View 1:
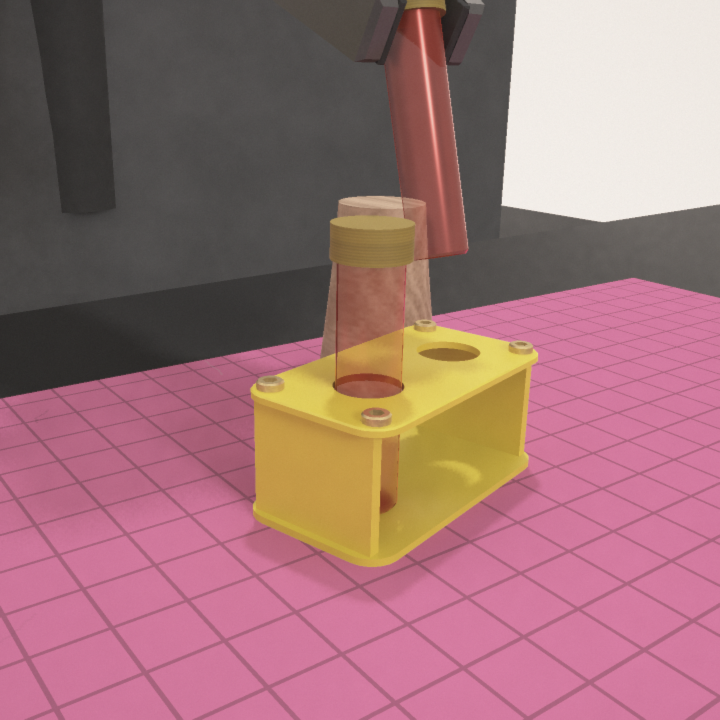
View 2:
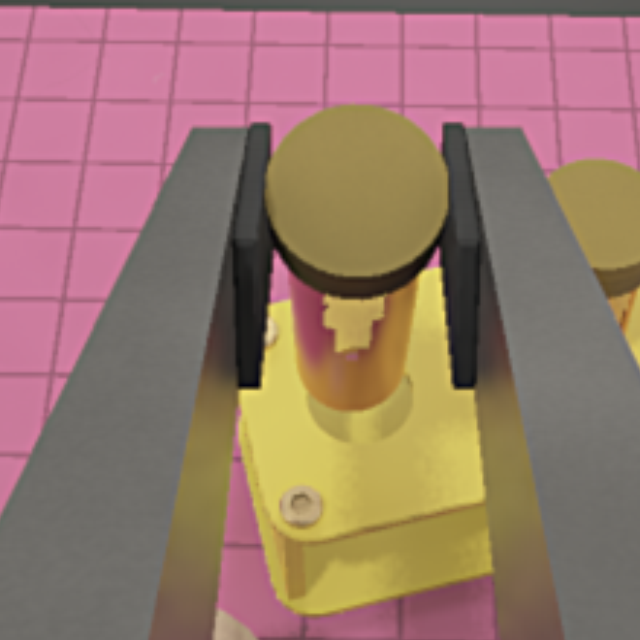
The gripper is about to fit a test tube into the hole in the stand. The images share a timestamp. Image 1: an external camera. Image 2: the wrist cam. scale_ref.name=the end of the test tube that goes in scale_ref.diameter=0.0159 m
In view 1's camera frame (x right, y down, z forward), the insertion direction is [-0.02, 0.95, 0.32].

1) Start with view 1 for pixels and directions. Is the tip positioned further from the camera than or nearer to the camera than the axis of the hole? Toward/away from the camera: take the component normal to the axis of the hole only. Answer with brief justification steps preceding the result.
View 1: tip at (439, 256), hole at (448, 351)
View 2: tip at (350, 359), hole at (359, 394)
Let g be the gap along the axis, d the offset away from view 1's camera, and s the offset to the right in view 1
s ≈ -3.8 mm
In view 1 it looks 25.0 mm out along the axis: 0.95 g + 0.31 d = 25.0
In view 2 it looks 5.0 mm out along the axis: 0.46 g - 0.65 d + 0.61 s = 5.0
Solving: g = 24.4 mm, d = 6.0 mm
So: Further

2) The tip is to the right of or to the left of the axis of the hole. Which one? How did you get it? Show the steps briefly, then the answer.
Tip at (439, 256), hole at (448, 351)
Gap along the axis ≈ 24.4 mm
Pushed straight in, it lands at (434, 343)
Its miss has a component of 14.0 px to the left
Scale that way ≈ 3.68 px/mm
Offset = 14.0 / 3.68 = 3.8 mm
So: Left

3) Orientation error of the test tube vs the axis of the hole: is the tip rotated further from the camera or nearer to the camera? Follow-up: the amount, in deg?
10° nearer

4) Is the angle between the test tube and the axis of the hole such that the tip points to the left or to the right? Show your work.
Tip at (439, 256)
50 mm back along its center line: (415, 64)
If it were straight, that would be at (449, 58)
The difference has a component of 35.0 px to the left
At about 3.94 px/mm, that's 35.0 / 3.94 = 8.9 mm
Its top leans asin(8.9 / 50) = 10° that way, so its tip points to the right
So: Right
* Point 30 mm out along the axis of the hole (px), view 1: (454, 240)
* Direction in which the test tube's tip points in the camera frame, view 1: [0.14, 0.98, 0.13]
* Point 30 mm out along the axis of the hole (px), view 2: (360, 297)
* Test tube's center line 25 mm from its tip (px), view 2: (352, 310)
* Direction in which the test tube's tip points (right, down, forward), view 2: [-0.01, 0.38, 0.92]
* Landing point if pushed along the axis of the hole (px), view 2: (350, 434)

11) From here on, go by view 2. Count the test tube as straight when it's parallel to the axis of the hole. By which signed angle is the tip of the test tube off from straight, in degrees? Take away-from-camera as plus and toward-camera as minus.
+14°
